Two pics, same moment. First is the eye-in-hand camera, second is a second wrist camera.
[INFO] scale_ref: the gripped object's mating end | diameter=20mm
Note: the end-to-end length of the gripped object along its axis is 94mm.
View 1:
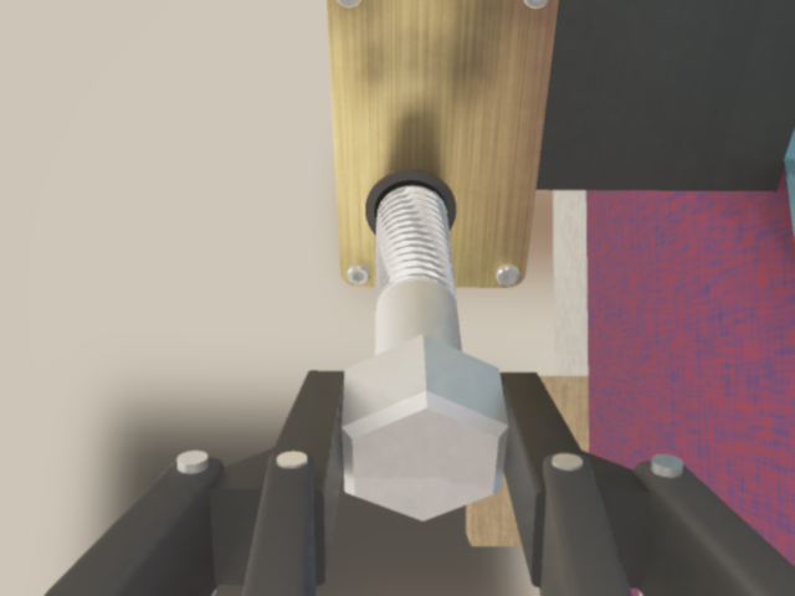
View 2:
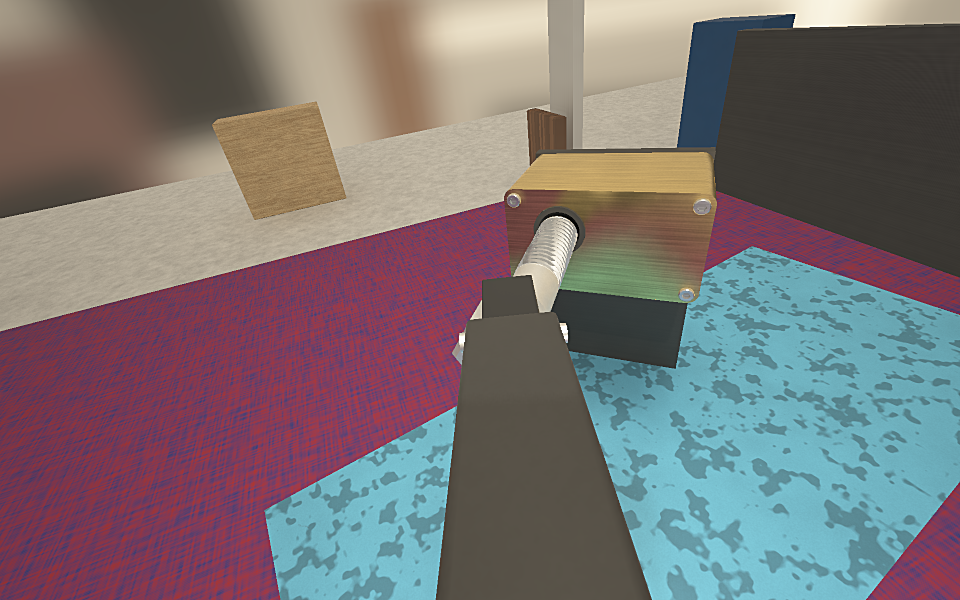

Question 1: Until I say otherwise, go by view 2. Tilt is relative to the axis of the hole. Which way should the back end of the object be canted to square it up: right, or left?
It should be canted left.
